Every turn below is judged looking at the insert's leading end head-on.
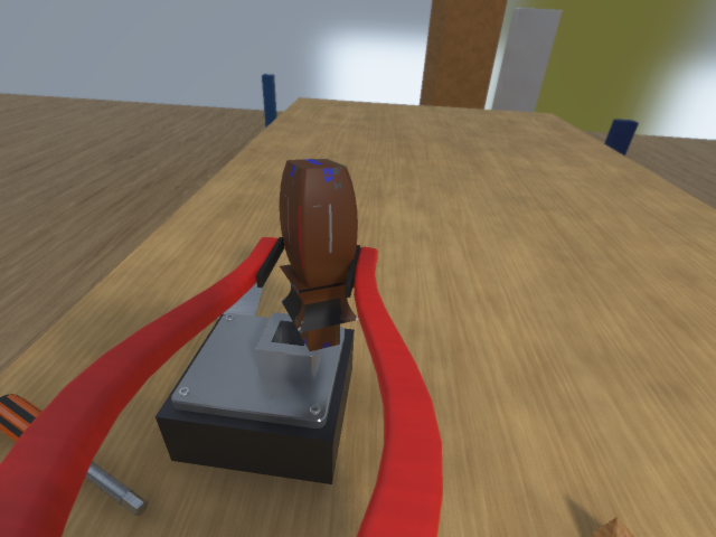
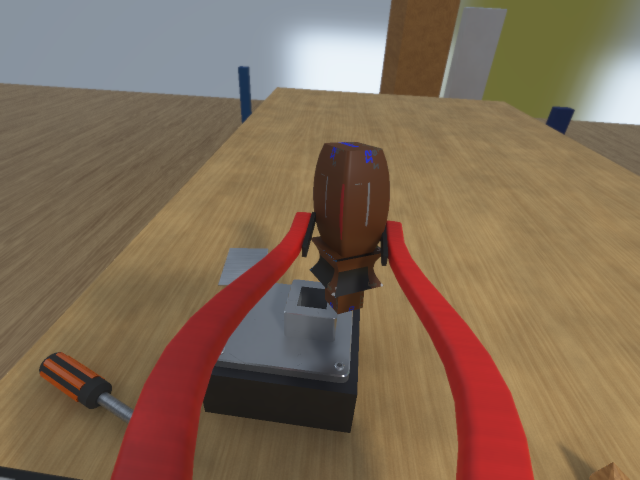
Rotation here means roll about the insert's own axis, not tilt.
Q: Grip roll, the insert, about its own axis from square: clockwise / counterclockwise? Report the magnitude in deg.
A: Clockwise, 31 degrees
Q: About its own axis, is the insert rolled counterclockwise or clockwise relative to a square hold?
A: Clockwise
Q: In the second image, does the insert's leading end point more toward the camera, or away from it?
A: Away
